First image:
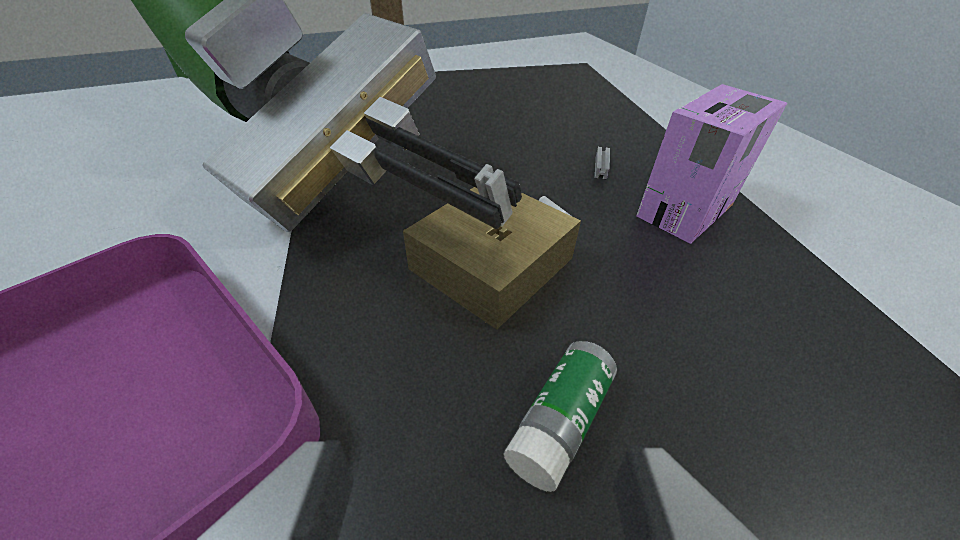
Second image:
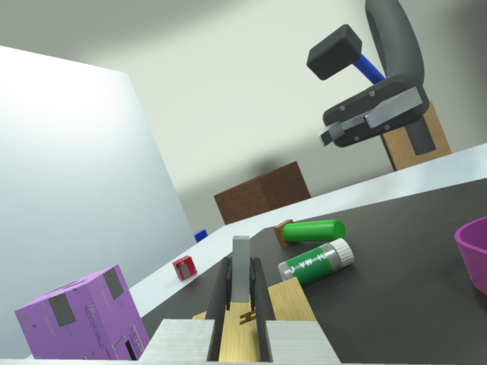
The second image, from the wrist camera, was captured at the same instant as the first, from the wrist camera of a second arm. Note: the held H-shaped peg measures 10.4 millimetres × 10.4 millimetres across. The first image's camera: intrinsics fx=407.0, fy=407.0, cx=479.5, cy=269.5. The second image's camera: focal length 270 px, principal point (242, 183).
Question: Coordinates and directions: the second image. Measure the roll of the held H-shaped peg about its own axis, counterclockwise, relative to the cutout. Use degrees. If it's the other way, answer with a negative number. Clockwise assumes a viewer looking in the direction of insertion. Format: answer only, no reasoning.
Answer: 2
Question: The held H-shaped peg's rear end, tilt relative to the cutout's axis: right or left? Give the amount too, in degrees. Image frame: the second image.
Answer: Right, 23 degrees
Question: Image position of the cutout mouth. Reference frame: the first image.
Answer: (499, 232)
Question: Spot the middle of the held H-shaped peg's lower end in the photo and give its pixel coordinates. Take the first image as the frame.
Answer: (500, 216)
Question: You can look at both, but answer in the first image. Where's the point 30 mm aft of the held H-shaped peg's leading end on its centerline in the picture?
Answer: (491, 184)
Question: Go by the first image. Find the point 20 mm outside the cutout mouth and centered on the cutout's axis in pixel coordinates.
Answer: (500, 204)
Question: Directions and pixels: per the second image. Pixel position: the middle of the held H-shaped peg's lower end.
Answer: (240, 299)
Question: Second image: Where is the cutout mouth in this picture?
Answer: (247, 317)
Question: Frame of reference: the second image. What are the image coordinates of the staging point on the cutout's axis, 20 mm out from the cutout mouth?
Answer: (235, 286)
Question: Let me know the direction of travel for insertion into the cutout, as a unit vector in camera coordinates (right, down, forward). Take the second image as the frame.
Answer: [0.37, 0.93, 0.02]
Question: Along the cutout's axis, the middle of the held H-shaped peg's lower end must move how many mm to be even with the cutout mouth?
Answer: 11.8 mm
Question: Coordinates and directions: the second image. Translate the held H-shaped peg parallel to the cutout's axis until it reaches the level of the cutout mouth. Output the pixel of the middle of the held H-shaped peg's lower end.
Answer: (247, 317)
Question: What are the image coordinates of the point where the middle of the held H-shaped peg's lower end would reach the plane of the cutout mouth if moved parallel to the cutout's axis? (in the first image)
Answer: (499, 232)
